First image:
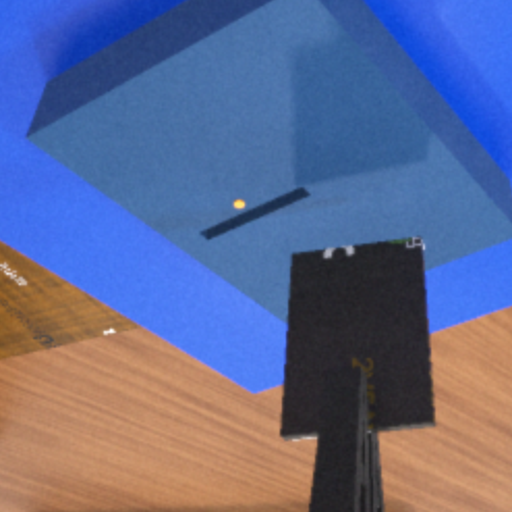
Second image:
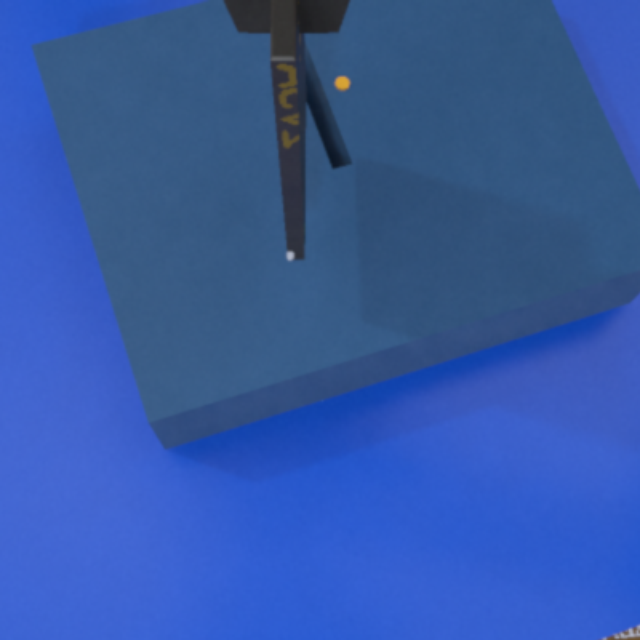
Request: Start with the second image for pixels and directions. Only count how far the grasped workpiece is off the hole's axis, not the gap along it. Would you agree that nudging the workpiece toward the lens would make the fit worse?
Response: Yes
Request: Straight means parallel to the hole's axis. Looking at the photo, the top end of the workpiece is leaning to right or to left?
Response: left
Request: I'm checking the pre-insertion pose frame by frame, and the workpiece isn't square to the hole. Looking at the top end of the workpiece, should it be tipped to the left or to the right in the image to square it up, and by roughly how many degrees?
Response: To the right, about 3°
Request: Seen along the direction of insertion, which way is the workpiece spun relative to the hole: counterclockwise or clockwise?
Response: It's spun clockwise.
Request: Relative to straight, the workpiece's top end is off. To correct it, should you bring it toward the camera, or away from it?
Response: toward
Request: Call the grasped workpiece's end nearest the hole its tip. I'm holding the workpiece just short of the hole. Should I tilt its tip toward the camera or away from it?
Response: Away from the camera.
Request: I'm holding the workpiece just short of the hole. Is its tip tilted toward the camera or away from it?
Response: Toward the camera.
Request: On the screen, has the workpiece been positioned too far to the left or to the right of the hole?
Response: It has been positioned too far to the left.
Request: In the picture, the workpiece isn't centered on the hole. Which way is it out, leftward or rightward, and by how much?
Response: Leftward, 1.8 mm
